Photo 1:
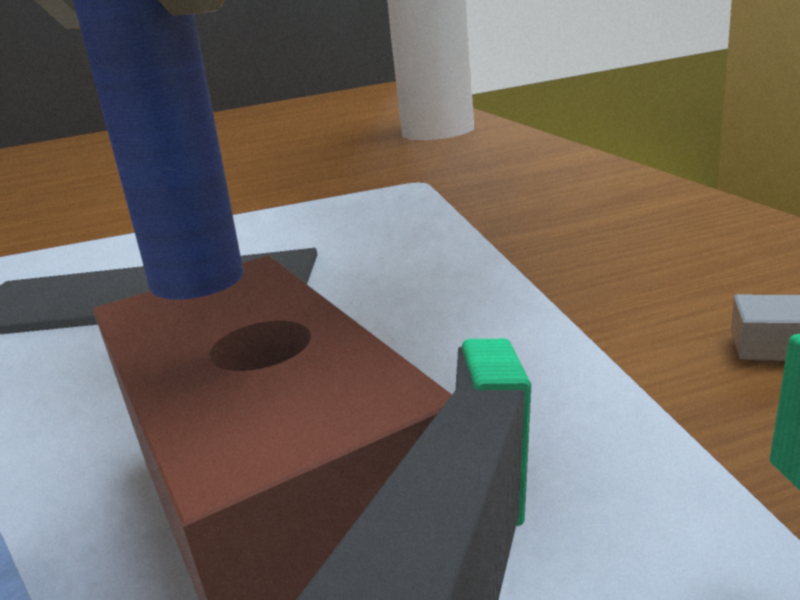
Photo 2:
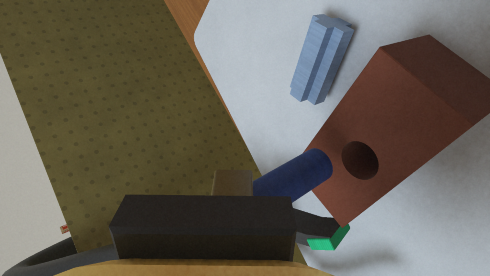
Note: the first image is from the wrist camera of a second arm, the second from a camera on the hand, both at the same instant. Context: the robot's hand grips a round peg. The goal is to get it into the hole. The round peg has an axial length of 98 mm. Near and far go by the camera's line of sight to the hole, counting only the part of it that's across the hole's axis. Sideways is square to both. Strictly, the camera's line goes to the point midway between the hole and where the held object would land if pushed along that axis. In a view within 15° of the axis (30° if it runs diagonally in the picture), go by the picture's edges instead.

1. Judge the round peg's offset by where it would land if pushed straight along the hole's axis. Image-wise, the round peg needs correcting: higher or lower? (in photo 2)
Lower
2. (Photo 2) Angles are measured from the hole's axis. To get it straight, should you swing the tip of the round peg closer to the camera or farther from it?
farther
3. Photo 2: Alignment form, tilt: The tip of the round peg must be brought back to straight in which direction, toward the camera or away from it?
The tip must be brought back 2.7° away from the camera.
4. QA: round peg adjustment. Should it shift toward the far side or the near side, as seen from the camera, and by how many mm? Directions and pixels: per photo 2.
Near side, 6.4 mm
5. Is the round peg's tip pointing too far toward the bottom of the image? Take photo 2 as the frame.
No
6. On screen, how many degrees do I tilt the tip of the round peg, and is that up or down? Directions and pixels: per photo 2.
2.1°, down
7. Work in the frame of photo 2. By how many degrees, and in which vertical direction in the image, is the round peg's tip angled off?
2.1° up
